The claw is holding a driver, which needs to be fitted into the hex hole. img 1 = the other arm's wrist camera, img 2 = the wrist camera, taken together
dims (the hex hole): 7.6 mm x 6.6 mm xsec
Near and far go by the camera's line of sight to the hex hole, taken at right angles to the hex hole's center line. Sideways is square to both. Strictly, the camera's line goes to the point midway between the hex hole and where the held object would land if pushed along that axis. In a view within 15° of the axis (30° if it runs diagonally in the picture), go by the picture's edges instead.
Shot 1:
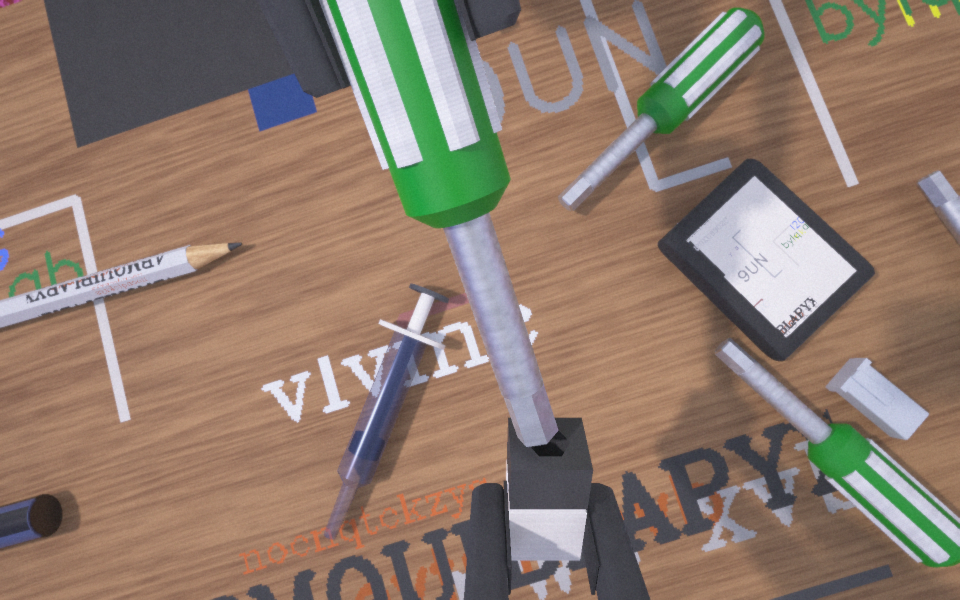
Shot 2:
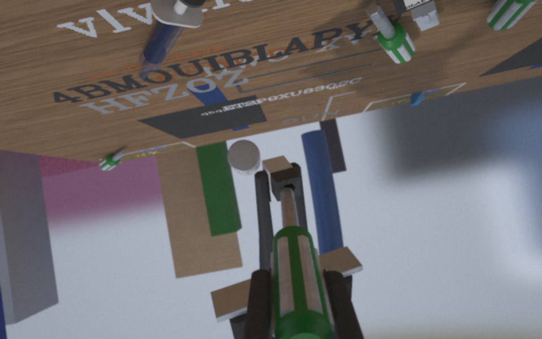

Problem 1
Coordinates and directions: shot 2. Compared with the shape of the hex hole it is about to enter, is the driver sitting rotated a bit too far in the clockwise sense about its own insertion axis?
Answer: Yes
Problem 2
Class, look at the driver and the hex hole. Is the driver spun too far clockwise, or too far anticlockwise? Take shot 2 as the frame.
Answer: clockwise
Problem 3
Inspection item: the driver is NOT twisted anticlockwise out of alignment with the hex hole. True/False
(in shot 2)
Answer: True
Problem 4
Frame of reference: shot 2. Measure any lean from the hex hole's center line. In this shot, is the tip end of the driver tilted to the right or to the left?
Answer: It's tilted to the right.
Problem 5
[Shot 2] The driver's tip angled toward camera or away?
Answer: away
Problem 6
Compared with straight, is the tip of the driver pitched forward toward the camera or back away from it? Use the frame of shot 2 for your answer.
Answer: The tip is pitched back away from the camera.
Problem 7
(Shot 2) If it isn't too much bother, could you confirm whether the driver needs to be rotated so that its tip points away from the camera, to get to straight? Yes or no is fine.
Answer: No
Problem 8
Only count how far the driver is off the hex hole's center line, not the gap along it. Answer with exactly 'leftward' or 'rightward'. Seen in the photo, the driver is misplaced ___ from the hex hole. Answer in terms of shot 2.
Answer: leftward
